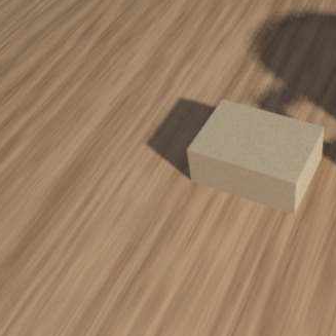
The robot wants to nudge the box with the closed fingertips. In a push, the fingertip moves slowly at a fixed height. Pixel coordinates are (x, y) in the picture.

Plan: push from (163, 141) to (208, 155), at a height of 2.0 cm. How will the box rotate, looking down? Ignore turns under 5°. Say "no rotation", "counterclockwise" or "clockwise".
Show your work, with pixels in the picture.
In the picture, it goes mostly right.
The center of mass is at (257, 154). Projected to the push's height, it's at (256, 146).
The push's line passes below the center of mass.
Pushing right, below the center of mass, turns it counterclockwise.
Answer: counterclockwise
